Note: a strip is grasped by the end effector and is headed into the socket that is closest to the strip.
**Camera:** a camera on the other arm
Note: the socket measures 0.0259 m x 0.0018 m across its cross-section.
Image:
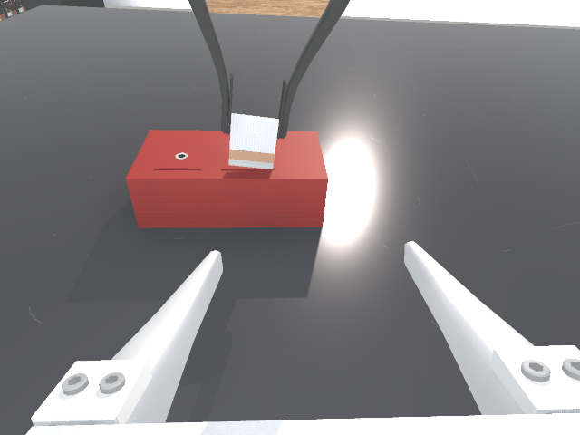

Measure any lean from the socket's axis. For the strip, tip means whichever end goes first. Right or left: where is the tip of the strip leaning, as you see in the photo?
left

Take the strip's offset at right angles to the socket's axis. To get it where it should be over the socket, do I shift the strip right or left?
left

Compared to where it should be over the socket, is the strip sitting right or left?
right
